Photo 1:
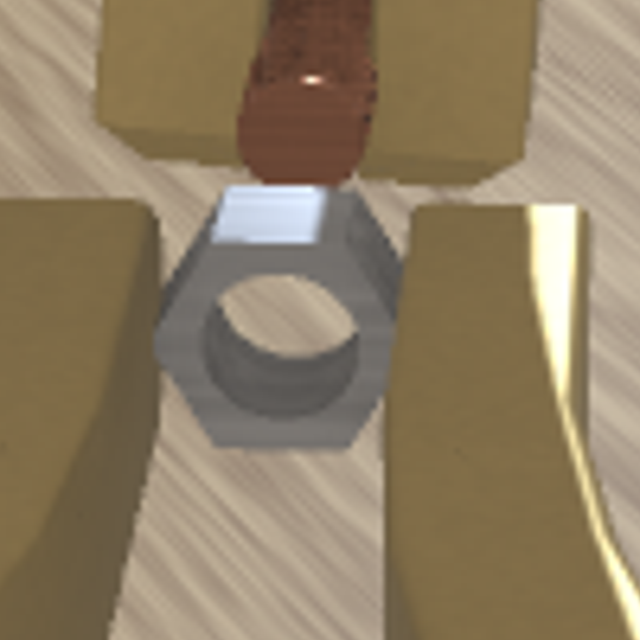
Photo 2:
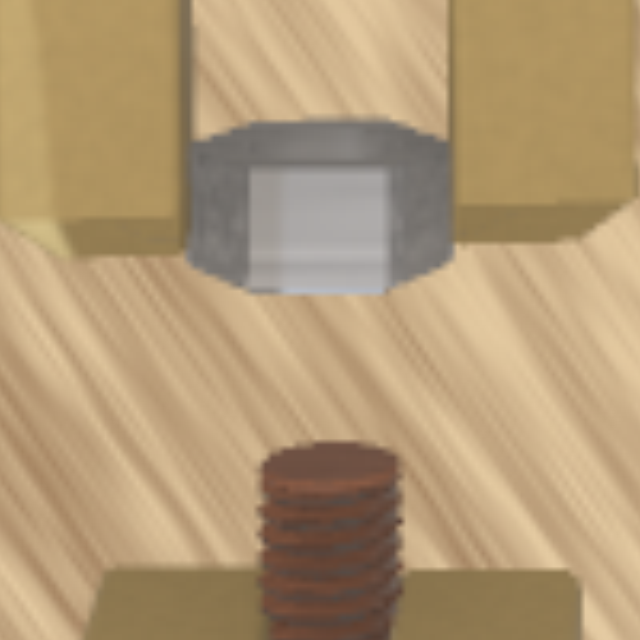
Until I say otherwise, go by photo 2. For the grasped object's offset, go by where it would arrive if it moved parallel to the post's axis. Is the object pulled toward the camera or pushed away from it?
pushed

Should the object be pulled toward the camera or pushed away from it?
pulled
